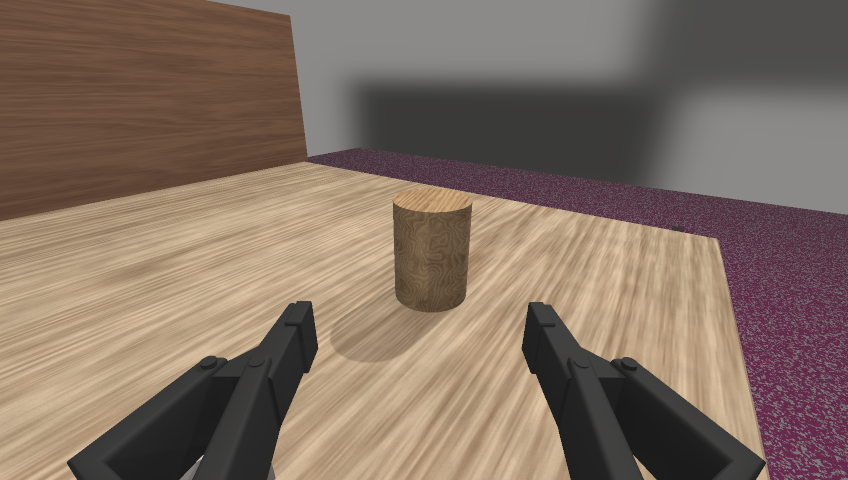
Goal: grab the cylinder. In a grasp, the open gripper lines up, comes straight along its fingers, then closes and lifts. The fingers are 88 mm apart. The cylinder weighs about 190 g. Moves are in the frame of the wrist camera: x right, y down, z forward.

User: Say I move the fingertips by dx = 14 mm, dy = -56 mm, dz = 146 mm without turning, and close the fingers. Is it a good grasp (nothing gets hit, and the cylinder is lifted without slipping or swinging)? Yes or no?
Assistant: Yes

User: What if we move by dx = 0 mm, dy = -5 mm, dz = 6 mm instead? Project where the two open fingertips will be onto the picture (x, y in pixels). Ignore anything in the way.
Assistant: (319, 309) and (520, 310)

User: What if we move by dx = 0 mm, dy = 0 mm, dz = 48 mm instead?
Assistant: (342, 304) and (500, 305)

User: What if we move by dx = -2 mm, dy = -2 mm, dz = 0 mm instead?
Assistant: (311, 321) and (520, 322)

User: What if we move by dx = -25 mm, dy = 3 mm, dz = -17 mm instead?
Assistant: (234, 342) and (470, 343)
